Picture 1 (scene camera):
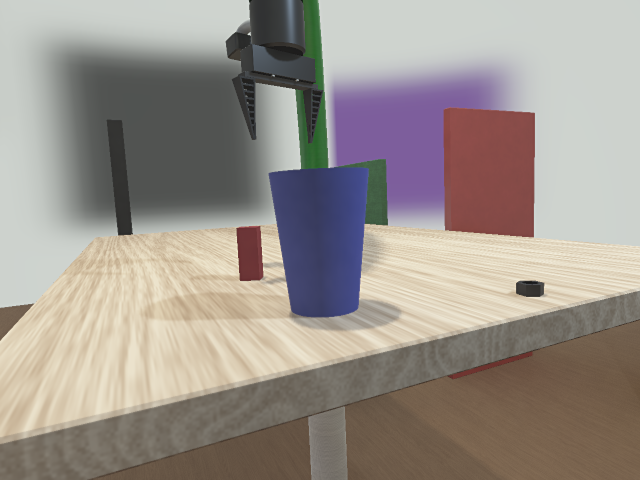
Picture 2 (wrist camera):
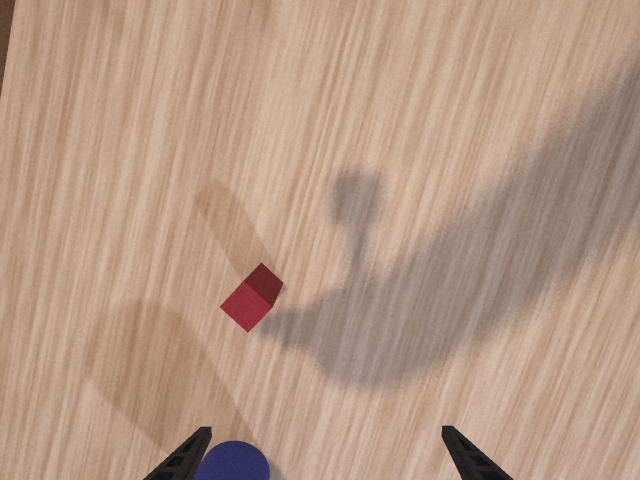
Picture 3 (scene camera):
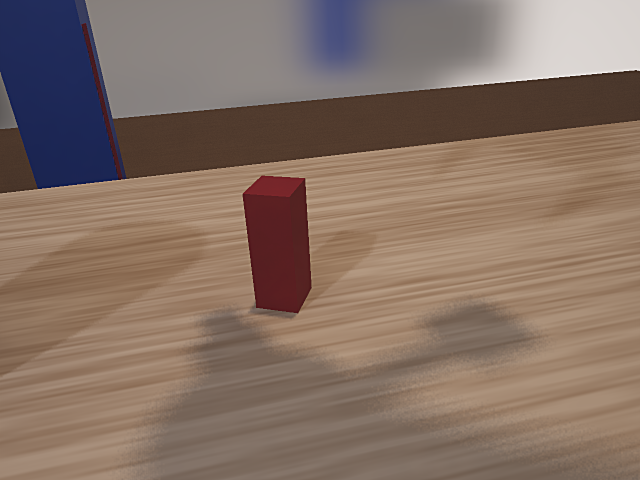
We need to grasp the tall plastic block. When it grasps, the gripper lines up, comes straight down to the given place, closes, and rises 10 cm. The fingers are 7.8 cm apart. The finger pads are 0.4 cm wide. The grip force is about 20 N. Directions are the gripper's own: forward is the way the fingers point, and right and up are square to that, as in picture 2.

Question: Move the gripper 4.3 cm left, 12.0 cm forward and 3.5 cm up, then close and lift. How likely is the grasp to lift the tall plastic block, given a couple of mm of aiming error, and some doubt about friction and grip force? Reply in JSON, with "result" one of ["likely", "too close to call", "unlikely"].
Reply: {"result": "unlikely"}

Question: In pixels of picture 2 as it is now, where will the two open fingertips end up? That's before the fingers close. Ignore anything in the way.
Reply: (198, 263) and (318, 262)

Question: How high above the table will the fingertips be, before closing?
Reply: 3.8 cm
